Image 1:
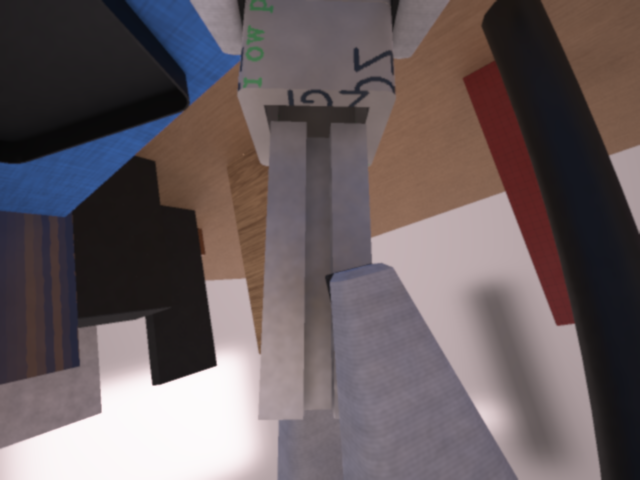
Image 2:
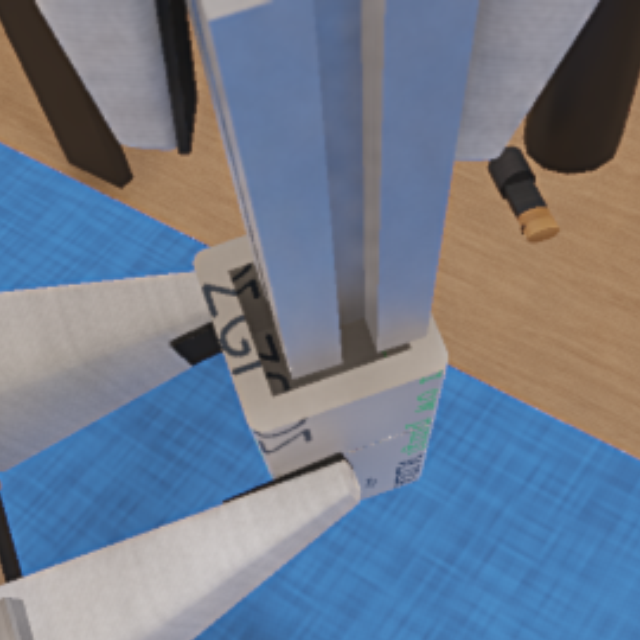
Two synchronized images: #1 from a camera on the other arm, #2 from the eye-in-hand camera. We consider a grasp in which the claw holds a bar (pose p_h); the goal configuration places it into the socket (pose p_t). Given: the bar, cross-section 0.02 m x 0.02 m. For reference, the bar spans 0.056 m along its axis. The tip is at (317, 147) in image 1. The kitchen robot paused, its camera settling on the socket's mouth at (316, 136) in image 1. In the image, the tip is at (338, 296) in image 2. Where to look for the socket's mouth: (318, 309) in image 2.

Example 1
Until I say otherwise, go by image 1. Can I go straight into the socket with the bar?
Not yet. Shift the bar 3 mm to the near side. Then slide it straight in.
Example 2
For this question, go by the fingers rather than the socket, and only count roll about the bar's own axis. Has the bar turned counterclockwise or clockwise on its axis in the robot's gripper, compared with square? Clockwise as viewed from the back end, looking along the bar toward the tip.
counterclockwise
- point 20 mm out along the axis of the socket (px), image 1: (315, 218)
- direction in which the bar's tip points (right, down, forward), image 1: [0.00, -0.97, 0.24]
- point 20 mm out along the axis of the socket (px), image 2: (307, 222)
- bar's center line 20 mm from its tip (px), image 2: (331, 204)
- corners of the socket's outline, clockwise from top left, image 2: (227, 270), (362, 224), (411, 348), (272, 397)
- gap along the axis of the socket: 1 mm
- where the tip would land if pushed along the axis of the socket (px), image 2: (338, 300)
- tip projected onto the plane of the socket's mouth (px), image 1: (317, 143)
